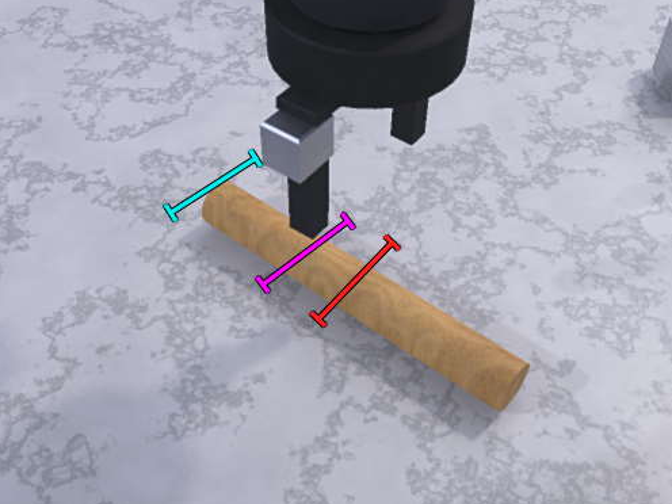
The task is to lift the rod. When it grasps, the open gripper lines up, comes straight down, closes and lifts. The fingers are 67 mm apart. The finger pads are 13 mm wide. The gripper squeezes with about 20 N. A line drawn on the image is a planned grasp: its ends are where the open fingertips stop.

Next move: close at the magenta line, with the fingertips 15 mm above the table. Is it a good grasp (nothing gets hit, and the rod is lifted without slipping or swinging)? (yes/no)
yes
